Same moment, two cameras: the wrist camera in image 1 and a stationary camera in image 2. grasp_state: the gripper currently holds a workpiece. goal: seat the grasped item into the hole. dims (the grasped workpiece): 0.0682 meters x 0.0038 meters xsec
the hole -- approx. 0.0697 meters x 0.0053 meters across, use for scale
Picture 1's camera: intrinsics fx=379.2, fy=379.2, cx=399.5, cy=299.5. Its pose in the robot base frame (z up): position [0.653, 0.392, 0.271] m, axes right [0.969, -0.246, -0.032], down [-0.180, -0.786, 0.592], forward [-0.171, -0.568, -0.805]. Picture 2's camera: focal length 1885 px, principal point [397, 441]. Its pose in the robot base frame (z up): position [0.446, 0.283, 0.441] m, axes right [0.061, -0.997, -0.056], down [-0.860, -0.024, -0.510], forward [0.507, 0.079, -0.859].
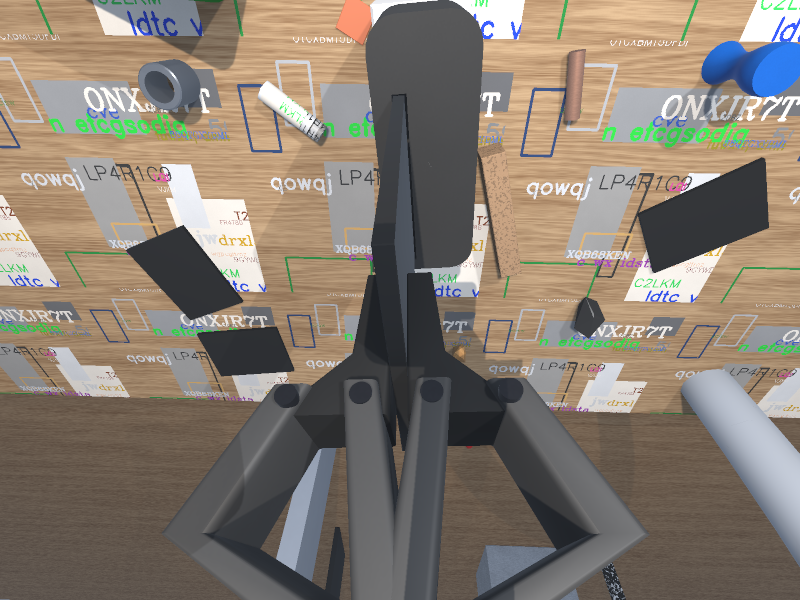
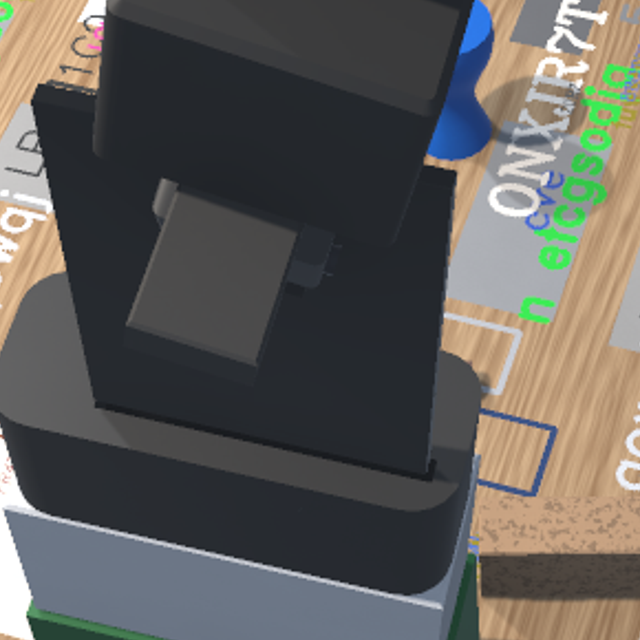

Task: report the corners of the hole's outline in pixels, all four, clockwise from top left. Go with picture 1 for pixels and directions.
[391, 94], [406, 93], [416, 259], [405, 259]
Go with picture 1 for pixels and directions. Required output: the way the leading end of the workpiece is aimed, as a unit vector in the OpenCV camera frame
[0.03, -0.66, 0.75]
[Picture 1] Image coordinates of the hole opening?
[405, 189]
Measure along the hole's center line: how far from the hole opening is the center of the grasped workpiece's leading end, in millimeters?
1.4 mm
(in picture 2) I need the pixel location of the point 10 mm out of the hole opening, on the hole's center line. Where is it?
[263, 408]
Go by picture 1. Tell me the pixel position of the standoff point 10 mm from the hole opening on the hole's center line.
[405, 200]
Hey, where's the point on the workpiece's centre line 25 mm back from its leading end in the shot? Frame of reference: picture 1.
[404, 220]
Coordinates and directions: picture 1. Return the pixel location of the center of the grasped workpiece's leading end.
[405, 189]
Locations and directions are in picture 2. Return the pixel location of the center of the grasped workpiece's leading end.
[261, 429]
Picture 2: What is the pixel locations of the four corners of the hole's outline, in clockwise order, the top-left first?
[101, 385], [437, 460], [431, 483], [93, 407]
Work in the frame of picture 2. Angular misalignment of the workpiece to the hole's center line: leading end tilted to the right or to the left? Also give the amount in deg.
0°
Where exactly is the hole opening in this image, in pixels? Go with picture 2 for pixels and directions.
[264, 433]
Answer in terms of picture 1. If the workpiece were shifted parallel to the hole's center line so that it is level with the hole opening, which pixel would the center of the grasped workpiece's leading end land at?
[405, 187]
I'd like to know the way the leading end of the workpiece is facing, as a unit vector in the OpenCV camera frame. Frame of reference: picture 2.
[-0.03, 0.49, 0.87]
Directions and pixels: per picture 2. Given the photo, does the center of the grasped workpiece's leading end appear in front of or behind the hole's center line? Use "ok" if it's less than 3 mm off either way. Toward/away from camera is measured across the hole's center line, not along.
ok
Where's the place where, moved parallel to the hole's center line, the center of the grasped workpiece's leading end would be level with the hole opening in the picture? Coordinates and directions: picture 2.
[261, 433]
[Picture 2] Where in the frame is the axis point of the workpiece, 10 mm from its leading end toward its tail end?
[259, 404]
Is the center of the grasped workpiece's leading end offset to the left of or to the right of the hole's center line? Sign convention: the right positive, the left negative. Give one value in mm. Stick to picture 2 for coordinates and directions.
-0.6
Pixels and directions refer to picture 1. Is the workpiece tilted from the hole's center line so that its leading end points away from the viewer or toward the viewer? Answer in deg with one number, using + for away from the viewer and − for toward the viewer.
0
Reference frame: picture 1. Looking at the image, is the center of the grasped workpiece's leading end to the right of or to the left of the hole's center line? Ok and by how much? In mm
Left, 0.1 mm
